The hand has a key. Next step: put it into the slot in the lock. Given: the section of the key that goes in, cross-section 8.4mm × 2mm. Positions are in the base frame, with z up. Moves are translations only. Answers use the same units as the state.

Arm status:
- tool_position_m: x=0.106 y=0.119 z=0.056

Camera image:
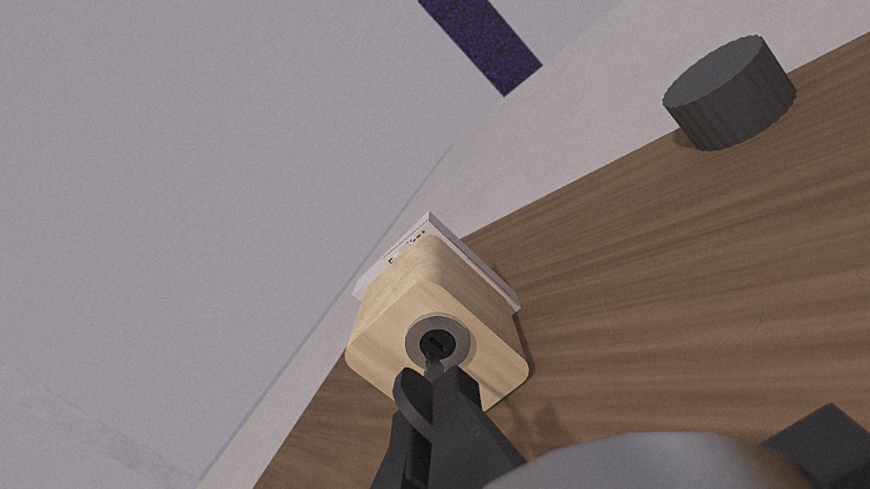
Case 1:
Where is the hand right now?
x=0.106 y=0.119 z=0.056
